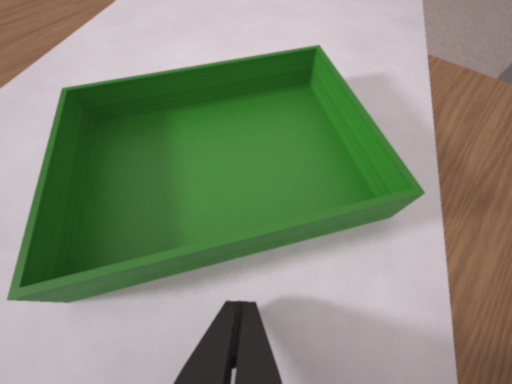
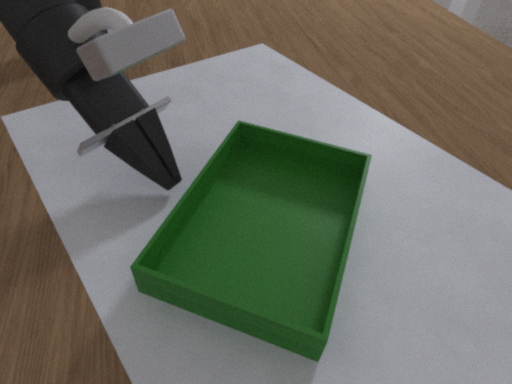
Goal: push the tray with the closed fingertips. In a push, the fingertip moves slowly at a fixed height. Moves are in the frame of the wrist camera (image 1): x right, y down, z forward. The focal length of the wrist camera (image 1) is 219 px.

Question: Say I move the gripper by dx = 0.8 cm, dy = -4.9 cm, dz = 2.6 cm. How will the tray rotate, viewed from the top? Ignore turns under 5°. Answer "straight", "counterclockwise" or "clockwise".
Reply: counterclockwise

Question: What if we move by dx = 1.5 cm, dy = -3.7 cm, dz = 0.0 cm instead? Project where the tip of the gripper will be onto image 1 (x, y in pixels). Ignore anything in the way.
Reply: [271, 234]

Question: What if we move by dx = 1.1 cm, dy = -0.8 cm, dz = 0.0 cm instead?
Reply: [261, 290]
